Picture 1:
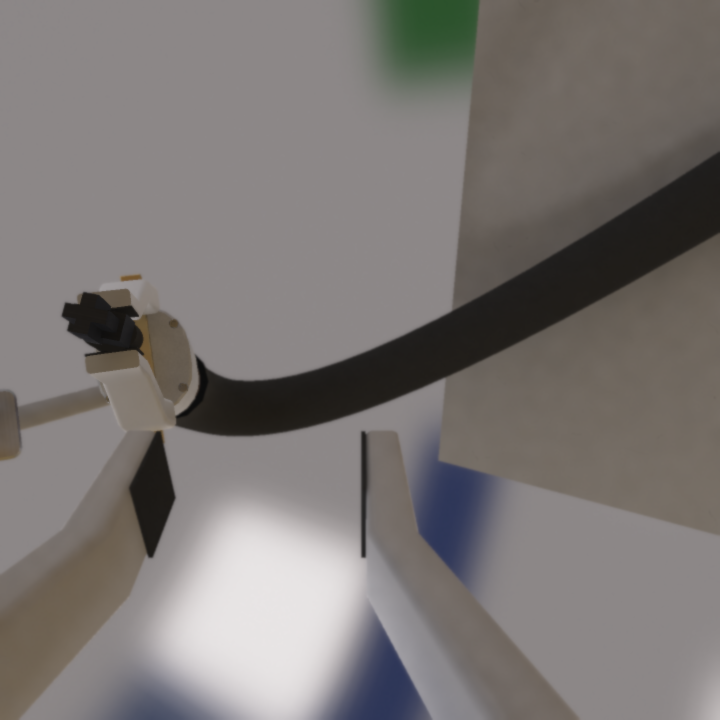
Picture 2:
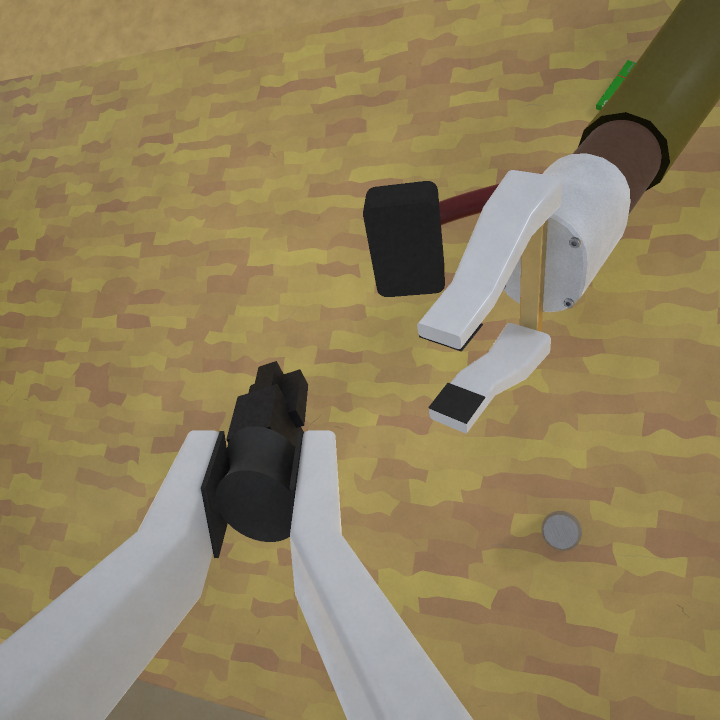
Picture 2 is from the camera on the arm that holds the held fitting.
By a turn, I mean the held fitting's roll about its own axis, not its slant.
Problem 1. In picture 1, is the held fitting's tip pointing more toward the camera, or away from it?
Toward
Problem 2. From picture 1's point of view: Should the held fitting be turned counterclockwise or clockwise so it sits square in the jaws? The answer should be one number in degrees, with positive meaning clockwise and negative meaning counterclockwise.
-20
